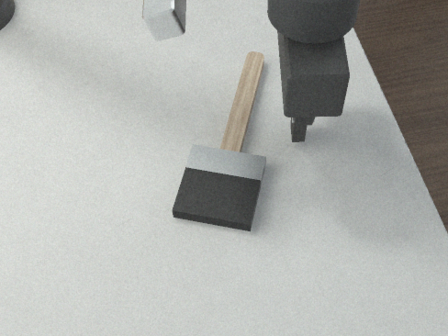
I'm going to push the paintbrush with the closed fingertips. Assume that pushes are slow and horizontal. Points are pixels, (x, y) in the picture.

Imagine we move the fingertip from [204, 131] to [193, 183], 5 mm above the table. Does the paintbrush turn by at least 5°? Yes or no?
Yes
